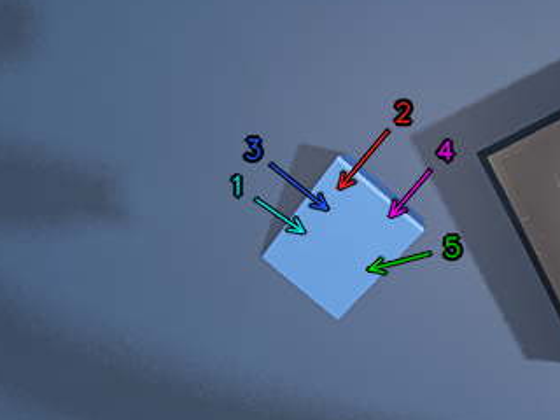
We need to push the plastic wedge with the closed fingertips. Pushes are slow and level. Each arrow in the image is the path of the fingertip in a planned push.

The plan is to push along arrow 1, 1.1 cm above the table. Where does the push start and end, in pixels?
From (256, 199) to (303, 232)

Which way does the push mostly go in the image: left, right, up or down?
right

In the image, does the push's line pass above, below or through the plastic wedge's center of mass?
Below it

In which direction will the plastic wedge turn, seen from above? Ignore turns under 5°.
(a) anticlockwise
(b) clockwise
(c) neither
a
